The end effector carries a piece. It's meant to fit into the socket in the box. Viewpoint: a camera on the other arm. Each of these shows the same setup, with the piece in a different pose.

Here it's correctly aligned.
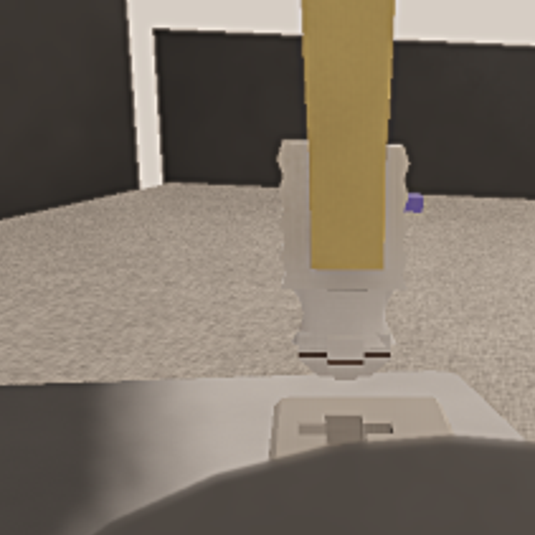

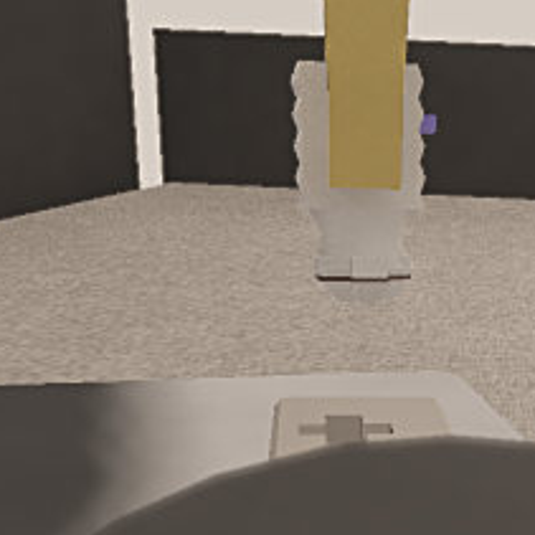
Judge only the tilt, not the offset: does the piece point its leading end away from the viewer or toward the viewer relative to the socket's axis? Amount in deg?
5° toward

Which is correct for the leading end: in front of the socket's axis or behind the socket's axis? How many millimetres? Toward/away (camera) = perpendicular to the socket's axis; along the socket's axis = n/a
5.4 mm behind

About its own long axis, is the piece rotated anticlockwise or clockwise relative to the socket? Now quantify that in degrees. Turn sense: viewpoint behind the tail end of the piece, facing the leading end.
7° anticlockwise

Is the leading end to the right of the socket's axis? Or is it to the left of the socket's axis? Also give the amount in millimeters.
4.6 mm right
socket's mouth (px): (344, 428)

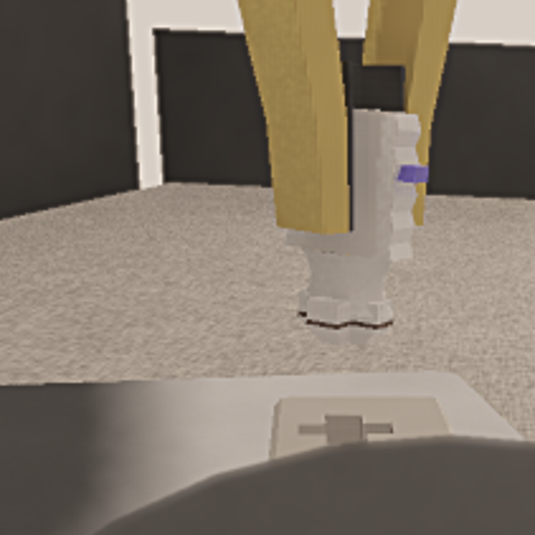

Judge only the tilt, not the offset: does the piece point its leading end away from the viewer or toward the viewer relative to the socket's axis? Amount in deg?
0°

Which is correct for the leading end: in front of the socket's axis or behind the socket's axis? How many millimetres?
2.7 mm behind

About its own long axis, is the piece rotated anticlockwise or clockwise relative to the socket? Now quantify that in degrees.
32° clockwise

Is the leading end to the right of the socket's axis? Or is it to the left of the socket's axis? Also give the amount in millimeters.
0.0 mm
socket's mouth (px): (344, 428)

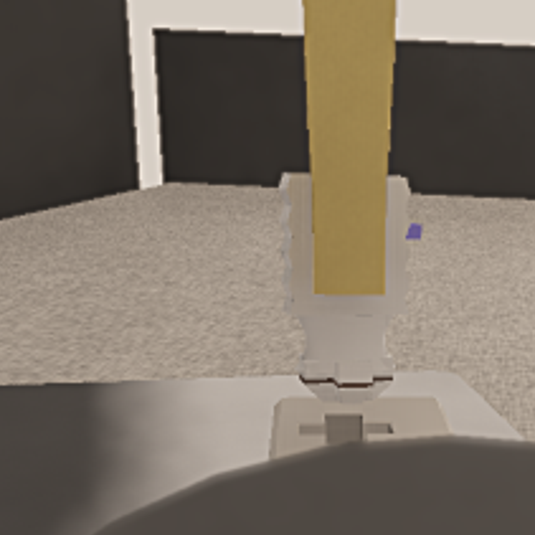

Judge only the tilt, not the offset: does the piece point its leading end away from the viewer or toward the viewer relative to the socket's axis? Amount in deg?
4° toward

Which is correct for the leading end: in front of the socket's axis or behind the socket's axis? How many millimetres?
2.3 mm behind

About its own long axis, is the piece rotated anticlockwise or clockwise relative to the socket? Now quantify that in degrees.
11° anticlockwise

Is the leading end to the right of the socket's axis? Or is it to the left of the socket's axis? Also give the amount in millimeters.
0.4 mm right
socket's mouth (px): (344, 428)

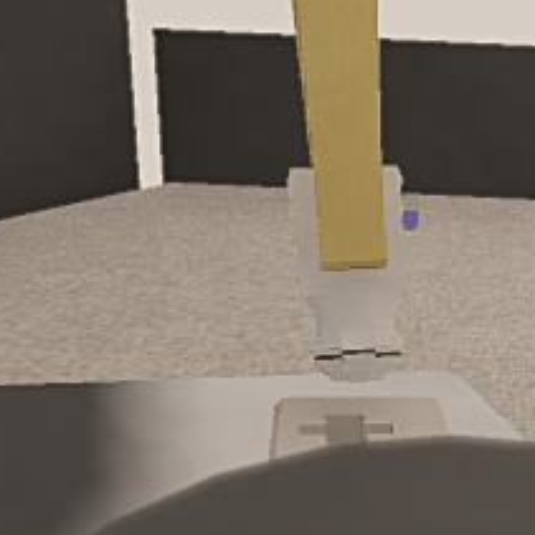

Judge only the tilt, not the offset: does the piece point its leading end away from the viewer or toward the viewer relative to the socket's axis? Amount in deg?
22° toward

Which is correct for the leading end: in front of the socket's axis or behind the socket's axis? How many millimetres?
11.9 mm behind

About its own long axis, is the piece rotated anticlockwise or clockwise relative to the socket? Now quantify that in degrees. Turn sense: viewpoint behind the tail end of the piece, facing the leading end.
0°

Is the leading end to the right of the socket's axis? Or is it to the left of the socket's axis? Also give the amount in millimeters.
3.5 mm right
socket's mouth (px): (344, 428)

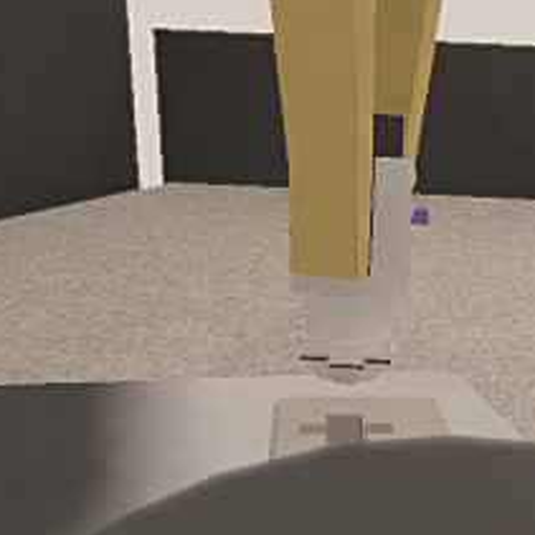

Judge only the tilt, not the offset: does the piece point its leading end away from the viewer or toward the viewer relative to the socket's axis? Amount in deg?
1° toward

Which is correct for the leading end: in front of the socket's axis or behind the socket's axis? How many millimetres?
5.9 mm behind

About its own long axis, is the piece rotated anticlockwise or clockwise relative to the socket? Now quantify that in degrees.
1° clockwise

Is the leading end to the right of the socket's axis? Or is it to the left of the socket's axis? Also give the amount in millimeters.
0.1 mm right
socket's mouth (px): (344, 428)

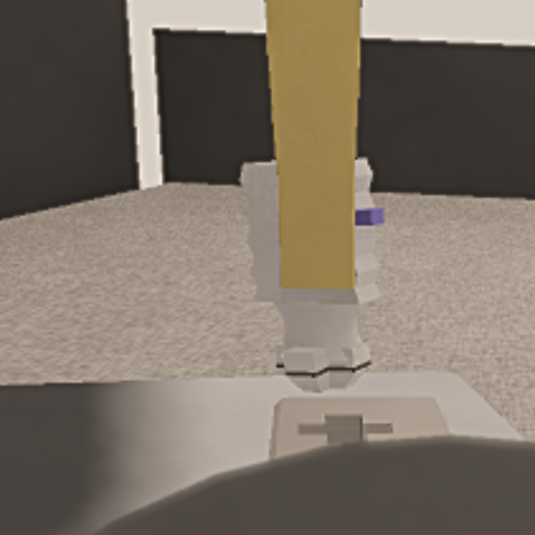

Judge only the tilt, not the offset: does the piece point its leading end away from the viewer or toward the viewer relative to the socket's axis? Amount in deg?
2° toward

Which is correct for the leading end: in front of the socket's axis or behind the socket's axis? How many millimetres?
4.1 mm behind

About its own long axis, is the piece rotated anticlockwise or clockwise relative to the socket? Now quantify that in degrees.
31° clockwise

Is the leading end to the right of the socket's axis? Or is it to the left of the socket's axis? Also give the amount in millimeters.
4.4 mm left
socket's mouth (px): (344, 428)

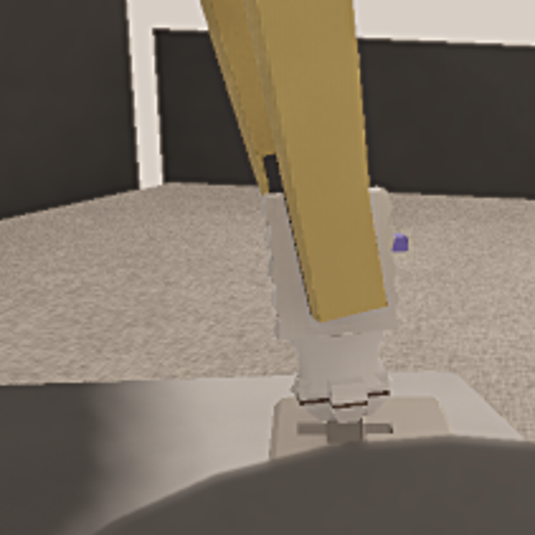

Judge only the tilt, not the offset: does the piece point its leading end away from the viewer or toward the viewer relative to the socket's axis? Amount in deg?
0°

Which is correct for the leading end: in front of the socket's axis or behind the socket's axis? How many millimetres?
0.0 mm

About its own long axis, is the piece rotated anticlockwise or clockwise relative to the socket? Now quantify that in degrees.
8° anticlockwise

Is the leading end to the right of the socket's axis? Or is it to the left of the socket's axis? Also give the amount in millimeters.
0.0 mm
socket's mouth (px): (344, 428)
